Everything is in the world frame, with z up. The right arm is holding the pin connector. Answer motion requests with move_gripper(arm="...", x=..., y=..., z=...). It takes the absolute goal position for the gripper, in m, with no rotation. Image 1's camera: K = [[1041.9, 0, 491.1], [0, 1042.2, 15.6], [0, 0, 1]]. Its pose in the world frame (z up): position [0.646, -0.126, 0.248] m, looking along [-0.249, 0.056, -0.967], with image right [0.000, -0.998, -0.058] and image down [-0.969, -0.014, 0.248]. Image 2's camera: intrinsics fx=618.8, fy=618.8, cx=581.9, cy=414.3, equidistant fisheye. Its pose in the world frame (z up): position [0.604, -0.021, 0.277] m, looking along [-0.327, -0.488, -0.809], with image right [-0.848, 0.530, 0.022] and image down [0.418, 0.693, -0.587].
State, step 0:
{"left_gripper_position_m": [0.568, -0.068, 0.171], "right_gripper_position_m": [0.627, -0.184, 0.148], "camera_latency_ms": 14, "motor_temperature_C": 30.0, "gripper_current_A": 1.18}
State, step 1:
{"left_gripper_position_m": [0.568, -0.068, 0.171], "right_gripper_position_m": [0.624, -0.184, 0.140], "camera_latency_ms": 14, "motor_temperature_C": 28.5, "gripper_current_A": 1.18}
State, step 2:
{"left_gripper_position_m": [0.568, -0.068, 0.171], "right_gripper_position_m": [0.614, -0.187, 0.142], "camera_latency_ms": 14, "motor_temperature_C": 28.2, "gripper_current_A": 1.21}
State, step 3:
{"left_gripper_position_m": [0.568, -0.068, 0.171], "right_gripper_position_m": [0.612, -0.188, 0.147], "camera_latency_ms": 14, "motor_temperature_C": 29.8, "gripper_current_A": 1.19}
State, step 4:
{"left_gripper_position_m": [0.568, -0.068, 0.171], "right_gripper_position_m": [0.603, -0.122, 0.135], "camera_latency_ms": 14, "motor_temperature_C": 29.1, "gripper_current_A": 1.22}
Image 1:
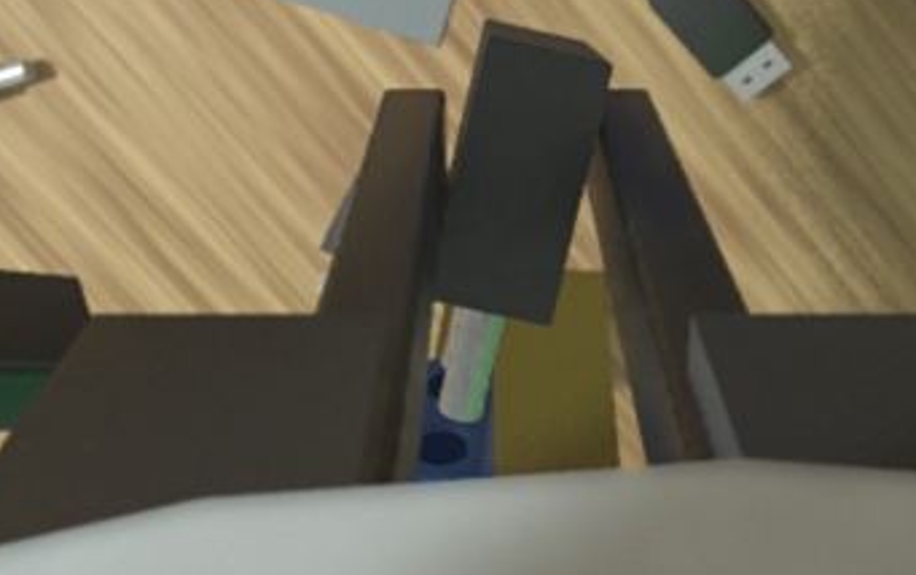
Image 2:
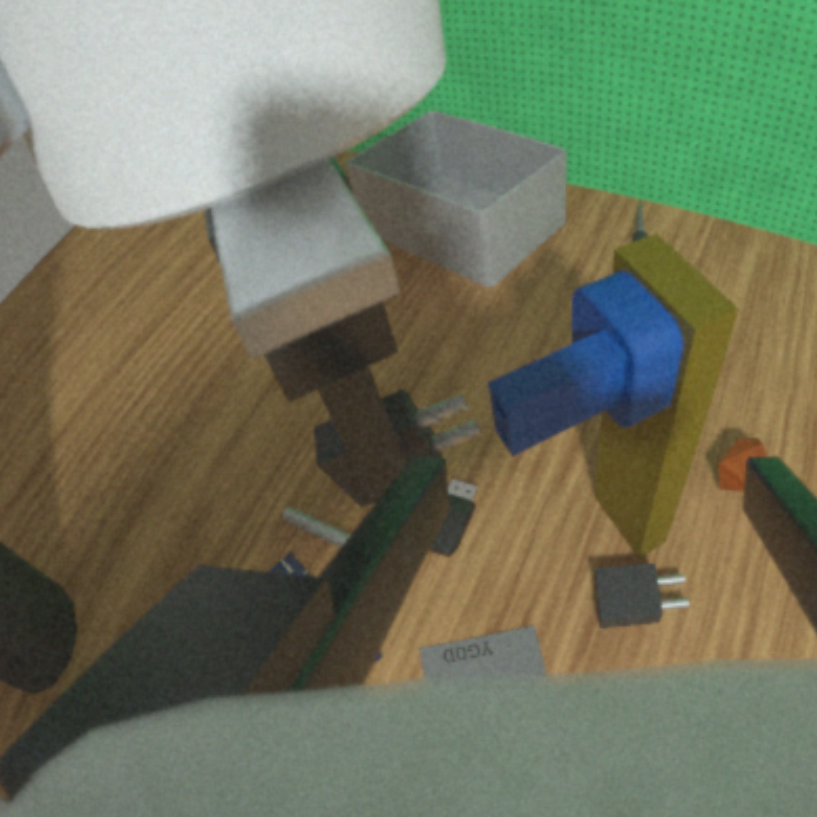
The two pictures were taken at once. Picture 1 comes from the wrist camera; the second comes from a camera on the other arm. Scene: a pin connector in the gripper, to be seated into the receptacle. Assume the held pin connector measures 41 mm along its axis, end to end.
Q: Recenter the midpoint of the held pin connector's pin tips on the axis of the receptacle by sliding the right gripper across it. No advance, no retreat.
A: move_gripper(arm="right", x=0.603, y=-0.120, z=0.130)
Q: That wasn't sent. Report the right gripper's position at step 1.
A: [0.624, -0.184, 0.140]
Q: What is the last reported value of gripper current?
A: 1.22 A
